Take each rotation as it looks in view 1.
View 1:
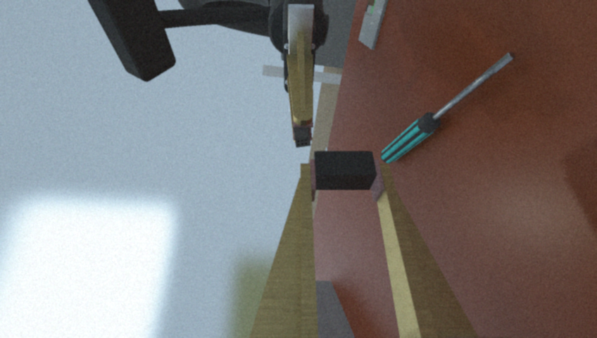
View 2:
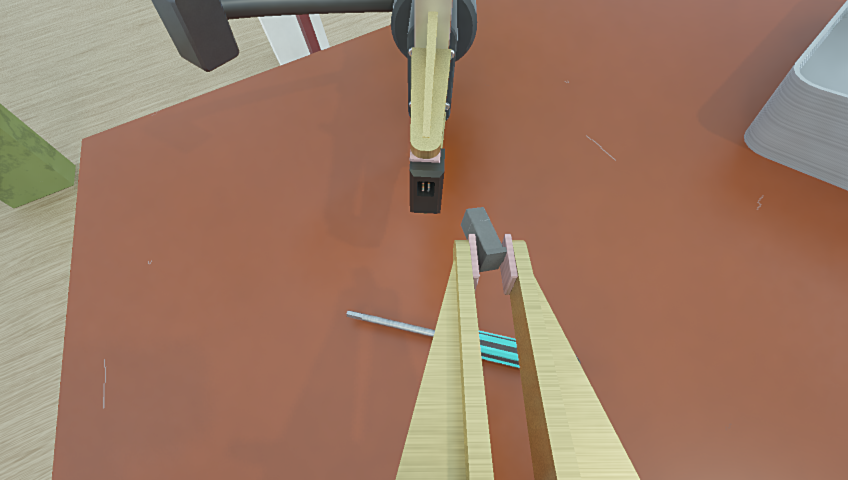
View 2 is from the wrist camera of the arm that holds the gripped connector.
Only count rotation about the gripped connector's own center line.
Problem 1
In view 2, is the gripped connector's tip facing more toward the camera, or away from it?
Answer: away
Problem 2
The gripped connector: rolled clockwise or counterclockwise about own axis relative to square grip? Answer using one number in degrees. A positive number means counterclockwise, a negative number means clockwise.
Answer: 8
